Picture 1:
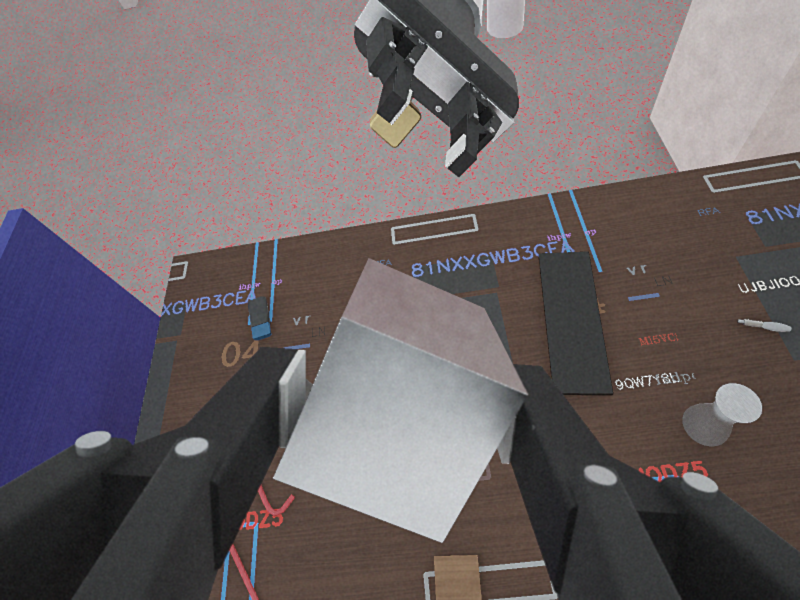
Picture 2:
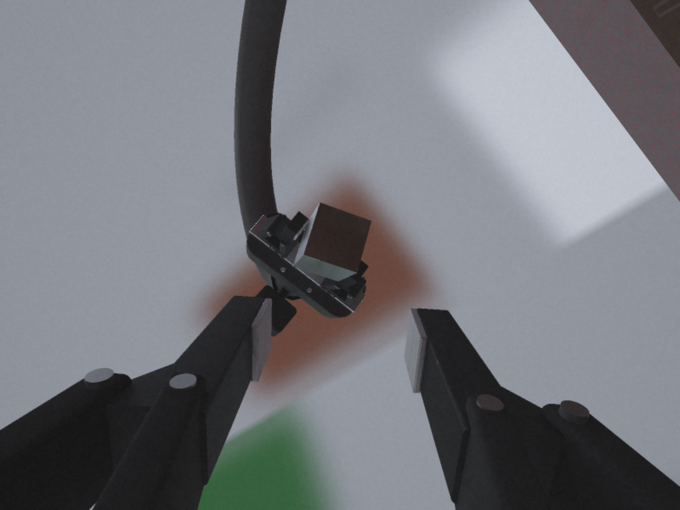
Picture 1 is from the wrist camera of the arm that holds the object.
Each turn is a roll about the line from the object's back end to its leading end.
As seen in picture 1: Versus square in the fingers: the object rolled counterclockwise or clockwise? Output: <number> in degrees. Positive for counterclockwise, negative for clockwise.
-20
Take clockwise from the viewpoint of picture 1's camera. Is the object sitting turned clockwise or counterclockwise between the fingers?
Clockwise
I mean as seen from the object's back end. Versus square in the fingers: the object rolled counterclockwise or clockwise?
Clockwise
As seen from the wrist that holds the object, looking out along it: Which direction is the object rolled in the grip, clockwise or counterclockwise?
Clockwise
